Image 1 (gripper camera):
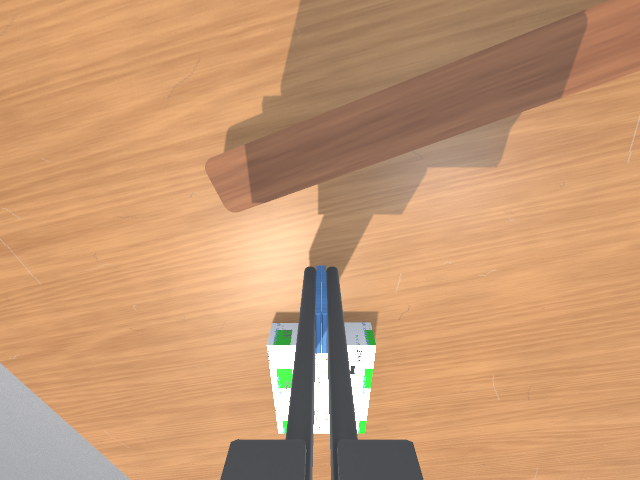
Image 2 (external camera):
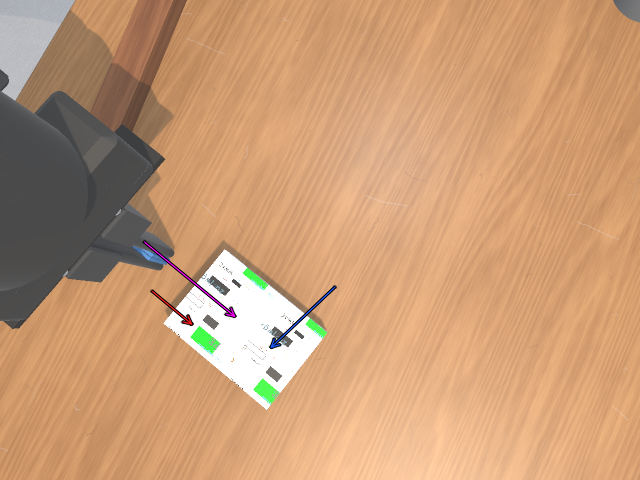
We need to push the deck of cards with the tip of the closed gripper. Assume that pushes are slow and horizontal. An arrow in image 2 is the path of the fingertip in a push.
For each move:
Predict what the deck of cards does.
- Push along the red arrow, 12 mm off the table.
It slides, and turns counterclockwise by about 10° (seen from above).
